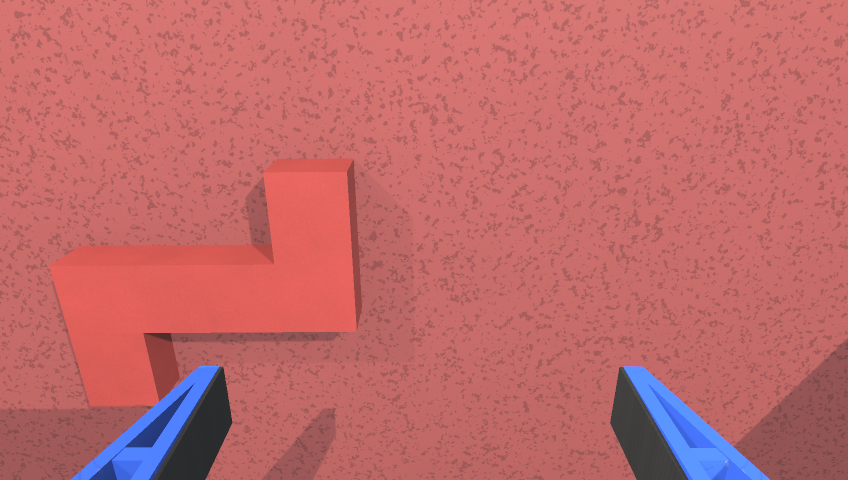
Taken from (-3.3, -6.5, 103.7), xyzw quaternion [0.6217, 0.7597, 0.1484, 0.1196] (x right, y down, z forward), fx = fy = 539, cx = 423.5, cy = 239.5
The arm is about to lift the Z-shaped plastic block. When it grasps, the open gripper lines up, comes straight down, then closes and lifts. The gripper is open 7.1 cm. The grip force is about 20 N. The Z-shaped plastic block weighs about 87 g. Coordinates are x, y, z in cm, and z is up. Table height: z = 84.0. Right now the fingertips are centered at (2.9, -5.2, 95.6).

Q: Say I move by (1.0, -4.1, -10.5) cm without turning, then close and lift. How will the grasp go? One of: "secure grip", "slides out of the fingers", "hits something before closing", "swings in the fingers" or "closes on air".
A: secure grip

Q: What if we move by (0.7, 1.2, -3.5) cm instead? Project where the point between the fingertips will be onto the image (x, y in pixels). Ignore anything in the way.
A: (463, 337)

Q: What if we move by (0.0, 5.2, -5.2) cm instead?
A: (603, 306)

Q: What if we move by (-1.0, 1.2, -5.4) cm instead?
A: (473, 244)

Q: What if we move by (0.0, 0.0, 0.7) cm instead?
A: (421, 419)

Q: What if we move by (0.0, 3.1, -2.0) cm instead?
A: (559, 360)

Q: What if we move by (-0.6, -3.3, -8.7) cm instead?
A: (326, 193)

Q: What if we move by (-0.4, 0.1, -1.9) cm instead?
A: (429, 322)
